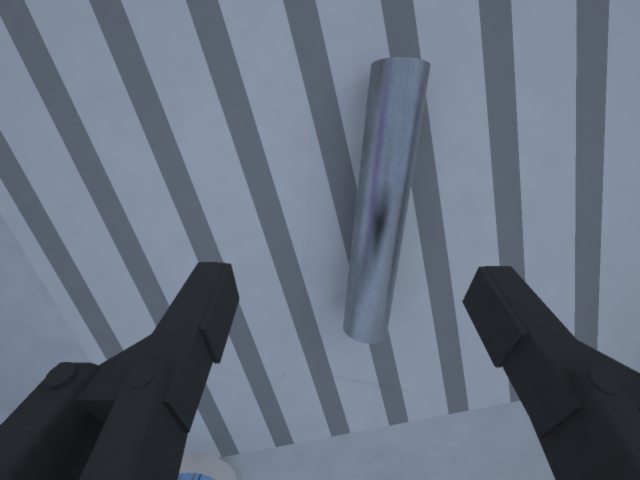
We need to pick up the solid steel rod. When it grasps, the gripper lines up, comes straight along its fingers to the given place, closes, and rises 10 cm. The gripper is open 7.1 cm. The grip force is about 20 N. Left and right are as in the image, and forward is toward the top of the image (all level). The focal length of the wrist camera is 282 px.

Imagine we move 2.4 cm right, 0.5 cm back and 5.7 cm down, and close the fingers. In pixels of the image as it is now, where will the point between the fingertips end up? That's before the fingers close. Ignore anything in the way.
(389, 242)

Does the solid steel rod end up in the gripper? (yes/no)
no

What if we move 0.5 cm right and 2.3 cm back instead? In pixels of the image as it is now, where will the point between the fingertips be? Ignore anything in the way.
(366, 347)

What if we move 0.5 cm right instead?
(368, 282)

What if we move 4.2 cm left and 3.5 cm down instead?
(244, 245)
